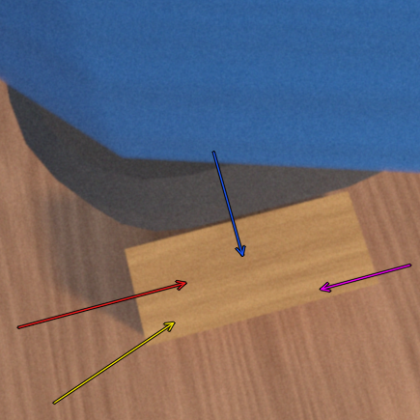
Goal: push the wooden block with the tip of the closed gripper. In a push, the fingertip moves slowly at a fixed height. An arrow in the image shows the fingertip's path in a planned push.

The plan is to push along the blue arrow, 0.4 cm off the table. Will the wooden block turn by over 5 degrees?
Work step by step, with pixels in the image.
The push goes from (213, 152) to (242, 255).
In the image, it goes mostly down.
The center of mass is at (247, 266).
The push's line passes through the center of mass.
Pushing down, through the center of mass, slides it with almost no turn.
Answer: No
